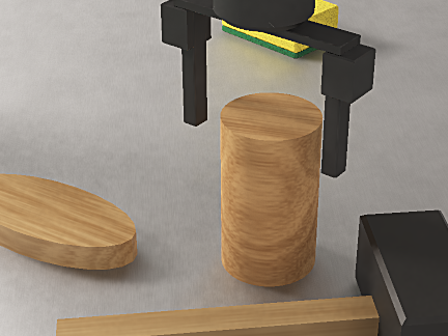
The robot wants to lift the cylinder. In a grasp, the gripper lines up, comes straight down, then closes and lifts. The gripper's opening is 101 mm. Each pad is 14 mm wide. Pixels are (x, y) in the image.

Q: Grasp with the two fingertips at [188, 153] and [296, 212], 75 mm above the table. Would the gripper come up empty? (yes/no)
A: yes
